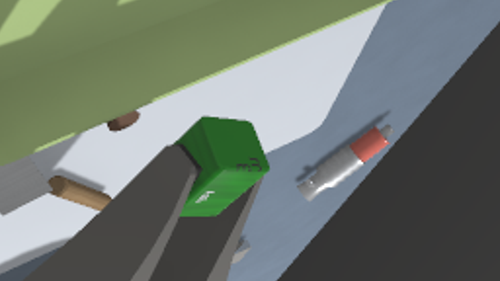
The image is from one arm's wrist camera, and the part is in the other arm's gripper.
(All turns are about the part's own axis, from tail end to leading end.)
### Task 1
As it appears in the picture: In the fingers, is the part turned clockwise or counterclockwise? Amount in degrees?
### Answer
Clockwise, 8°

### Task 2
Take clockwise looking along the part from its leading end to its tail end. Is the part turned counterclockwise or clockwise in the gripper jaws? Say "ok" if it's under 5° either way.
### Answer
Clockwise
